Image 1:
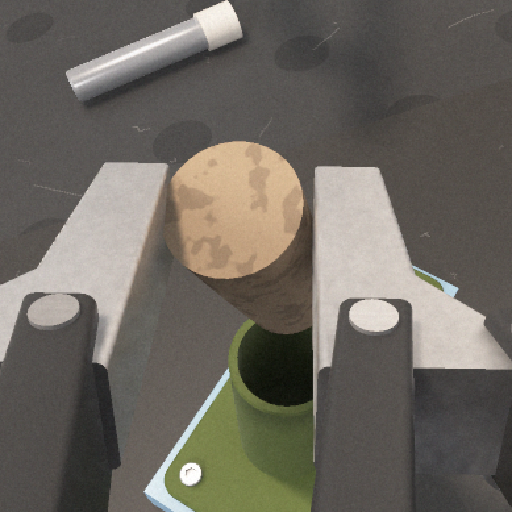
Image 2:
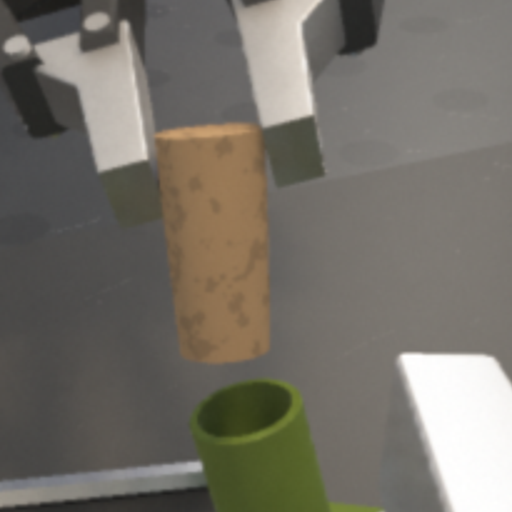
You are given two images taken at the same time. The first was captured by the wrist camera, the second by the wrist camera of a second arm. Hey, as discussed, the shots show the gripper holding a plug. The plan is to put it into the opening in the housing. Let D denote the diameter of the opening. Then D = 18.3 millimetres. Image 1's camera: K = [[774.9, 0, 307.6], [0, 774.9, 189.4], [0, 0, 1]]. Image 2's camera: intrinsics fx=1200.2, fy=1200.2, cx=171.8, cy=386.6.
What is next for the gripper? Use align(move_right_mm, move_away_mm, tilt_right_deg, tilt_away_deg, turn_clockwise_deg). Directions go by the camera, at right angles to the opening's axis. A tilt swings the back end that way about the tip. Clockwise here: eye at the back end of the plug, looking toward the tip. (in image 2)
align(0.4, 5.7, -11, -11, 0)
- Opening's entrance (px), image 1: (287, 357)
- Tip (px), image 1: (287, 288)
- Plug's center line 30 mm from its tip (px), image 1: (245, 228)
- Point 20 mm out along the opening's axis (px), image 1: (287, 308)
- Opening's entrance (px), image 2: (244, 409)
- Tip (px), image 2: (225, 349)
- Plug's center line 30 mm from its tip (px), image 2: (212, 178)
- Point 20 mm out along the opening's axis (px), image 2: (217, 316)
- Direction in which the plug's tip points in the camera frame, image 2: [0.08, 0.95, 0.30]
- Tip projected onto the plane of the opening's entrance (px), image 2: (246, 425)
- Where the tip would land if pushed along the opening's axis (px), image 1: (287, 328)

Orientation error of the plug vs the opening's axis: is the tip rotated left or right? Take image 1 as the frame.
Right
